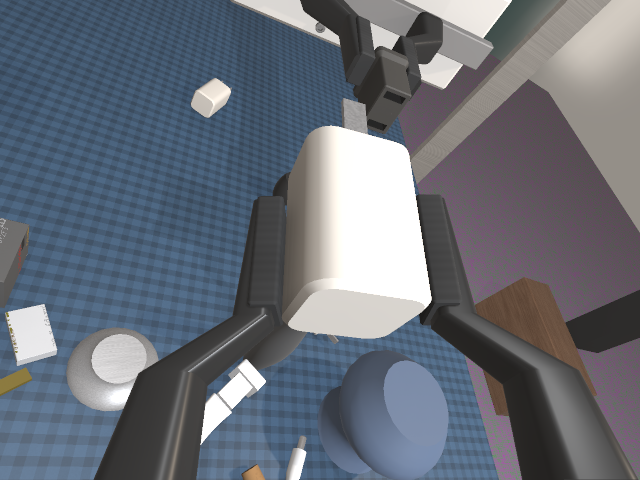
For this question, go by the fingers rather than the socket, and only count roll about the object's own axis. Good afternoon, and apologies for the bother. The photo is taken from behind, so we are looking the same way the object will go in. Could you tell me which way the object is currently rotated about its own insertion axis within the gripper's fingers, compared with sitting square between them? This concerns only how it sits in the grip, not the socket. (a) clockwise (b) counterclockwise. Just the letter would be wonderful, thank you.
a
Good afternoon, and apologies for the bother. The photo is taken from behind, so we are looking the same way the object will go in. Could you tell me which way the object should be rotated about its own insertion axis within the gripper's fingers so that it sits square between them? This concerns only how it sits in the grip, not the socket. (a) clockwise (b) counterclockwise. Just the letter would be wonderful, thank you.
b
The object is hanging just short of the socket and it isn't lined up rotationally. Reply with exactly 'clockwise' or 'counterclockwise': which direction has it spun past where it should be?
counterclockwise
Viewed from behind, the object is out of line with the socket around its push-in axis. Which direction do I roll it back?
Clockwise
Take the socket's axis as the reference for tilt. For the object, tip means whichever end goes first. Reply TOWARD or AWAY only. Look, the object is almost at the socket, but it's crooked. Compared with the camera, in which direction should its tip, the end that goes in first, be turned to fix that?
AWAY
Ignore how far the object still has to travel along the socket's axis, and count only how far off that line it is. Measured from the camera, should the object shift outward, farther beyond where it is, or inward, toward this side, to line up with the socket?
Outward
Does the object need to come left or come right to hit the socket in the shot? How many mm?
Right, 13 mm
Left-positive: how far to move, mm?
-13 mm
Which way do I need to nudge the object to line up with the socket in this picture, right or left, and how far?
Right, 13 mm
